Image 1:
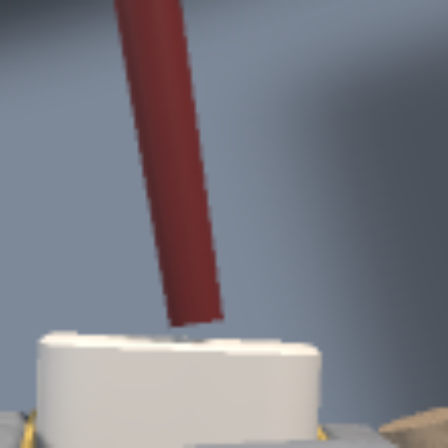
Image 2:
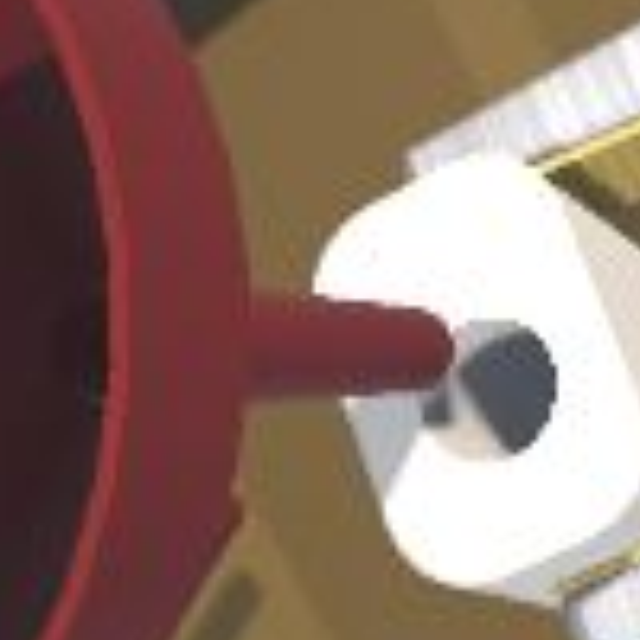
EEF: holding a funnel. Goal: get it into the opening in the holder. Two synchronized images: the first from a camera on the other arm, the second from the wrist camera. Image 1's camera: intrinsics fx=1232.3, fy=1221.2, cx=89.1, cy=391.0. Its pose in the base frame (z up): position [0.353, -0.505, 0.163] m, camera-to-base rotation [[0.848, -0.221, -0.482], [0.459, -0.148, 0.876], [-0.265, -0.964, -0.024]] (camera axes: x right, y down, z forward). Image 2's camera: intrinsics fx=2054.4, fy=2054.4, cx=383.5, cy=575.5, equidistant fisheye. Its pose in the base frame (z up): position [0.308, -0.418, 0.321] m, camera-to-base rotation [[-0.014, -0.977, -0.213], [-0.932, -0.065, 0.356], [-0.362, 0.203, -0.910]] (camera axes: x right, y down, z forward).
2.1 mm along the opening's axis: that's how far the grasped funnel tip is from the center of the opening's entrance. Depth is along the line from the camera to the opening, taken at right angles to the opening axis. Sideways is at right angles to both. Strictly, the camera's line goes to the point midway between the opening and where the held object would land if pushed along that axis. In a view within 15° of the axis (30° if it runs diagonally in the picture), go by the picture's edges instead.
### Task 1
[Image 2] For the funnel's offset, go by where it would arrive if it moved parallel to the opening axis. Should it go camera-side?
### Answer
Yes.
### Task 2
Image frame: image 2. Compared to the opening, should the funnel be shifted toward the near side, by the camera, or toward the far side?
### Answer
Toward the near side, 6.5 mm.
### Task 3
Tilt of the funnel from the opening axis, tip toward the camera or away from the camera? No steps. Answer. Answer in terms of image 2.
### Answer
Away
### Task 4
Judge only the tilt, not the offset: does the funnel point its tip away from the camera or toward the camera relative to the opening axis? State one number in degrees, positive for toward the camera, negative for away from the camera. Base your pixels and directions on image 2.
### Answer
-7
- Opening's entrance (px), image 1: (156, 339)
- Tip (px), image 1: (196, 323)
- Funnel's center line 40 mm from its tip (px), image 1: (149, 12)
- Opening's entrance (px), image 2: (487, 390)
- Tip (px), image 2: (414, 349)
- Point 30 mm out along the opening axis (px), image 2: (314, 312)
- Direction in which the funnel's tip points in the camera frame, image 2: [0.39, -0.09, 0.92]
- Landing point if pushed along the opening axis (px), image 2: (424, 354)
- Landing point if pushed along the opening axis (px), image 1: (195, 340)
